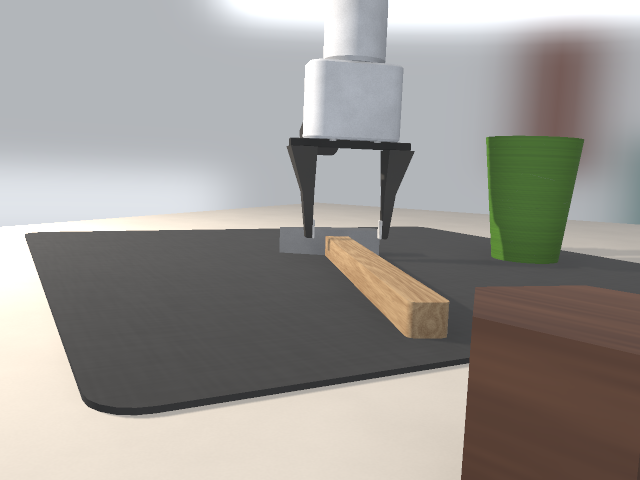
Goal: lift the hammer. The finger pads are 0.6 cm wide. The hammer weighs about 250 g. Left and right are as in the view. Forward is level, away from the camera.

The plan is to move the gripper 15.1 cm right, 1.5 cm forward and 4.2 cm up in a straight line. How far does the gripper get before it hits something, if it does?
About 7.7 cm
